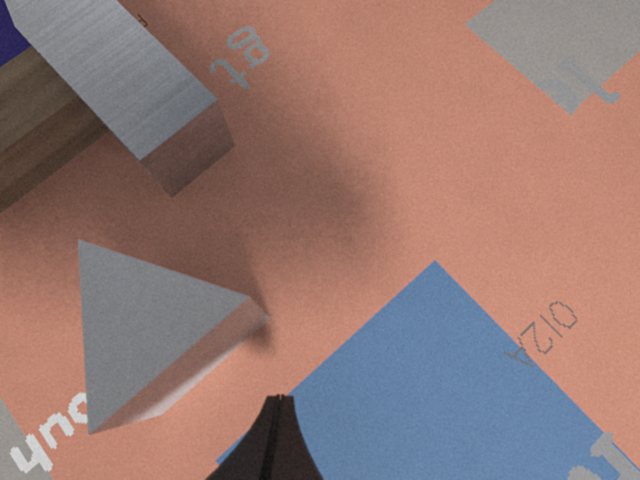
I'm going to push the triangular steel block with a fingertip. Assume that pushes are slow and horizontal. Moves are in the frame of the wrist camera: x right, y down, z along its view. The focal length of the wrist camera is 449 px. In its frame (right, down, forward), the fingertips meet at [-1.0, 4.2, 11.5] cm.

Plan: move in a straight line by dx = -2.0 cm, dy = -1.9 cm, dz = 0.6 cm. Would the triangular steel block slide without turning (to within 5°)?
No.
